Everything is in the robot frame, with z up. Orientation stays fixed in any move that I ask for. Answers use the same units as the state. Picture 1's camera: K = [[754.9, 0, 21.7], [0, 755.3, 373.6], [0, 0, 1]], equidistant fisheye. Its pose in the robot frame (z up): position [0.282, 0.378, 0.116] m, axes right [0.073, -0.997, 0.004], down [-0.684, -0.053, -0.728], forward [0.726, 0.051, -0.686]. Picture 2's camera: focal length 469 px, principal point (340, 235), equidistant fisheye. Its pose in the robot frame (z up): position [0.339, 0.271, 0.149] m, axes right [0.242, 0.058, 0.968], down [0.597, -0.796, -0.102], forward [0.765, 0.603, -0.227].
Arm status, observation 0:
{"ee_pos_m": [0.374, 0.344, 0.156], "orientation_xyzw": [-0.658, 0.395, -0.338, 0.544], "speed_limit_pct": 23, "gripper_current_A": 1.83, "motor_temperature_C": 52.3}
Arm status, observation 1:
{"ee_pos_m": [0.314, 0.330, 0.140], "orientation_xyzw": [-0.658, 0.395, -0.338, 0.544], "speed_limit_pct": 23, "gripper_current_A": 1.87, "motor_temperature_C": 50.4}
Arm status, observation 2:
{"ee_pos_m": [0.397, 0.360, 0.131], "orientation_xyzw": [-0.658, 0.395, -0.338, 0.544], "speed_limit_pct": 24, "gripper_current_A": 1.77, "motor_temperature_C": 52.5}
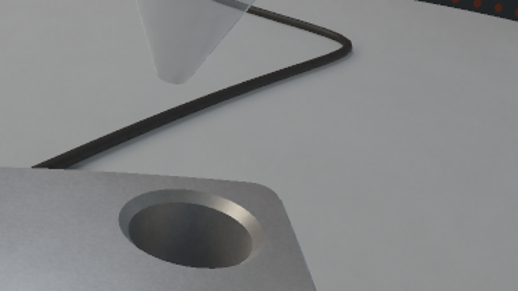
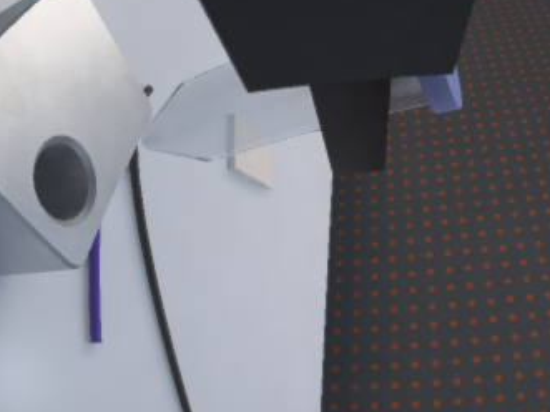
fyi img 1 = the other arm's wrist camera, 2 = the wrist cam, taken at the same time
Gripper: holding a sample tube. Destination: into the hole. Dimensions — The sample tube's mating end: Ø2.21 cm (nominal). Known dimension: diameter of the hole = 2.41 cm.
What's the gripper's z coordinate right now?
0.131 m
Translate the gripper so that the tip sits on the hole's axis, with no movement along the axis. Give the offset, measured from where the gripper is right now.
[0.001, -0.007, 0.000]
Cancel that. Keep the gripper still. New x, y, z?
[0.397, 0.360, 0.131]
